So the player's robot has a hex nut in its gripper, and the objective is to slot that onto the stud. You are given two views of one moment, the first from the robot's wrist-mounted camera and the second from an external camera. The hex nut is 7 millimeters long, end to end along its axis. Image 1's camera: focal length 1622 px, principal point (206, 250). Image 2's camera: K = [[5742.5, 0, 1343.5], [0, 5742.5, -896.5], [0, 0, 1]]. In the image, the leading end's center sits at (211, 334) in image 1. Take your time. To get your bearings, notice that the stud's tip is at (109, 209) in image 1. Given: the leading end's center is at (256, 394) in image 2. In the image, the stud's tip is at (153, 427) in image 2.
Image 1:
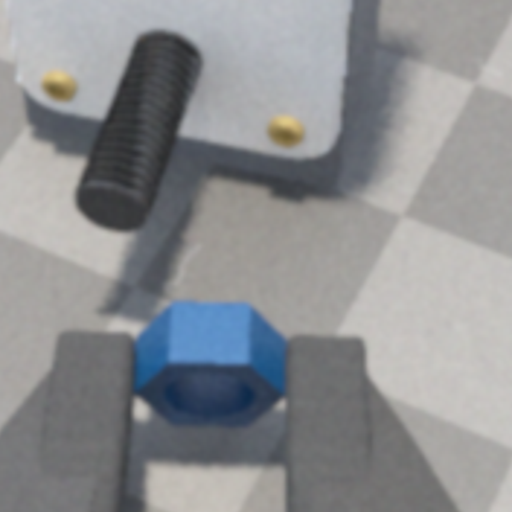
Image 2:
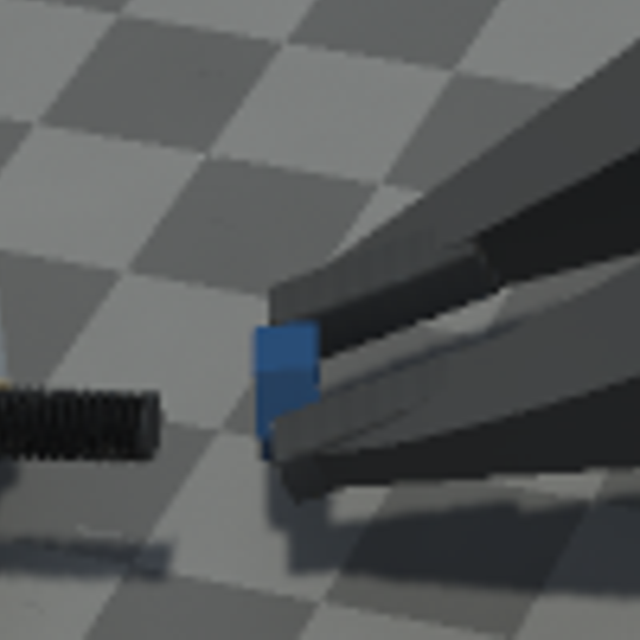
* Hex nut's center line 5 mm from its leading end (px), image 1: (210, 379)
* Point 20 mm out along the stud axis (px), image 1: (46, 376)
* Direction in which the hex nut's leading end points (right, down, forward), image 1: [0.03, -0.83, 0.55]
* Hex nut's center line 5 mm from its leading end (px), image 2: (302, 390)
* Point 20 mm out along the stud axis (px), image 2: (336, 433)
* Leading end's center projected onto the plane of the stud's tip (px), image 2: (185, 392)
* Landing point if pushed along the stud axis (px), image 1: (231, 270)
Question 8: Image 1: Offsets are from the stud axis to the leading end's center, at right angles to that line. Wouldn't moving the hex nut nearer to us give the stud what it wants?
Yes
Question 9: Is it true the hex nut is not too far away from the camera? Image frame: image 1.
No
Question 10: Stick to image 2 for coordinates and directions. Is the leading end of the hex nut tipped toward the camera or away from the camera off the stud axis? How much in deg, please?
Toward, 12°
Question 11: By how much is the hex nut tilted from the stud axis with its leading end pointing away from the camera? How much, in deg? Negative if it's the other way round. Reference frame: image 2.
-12
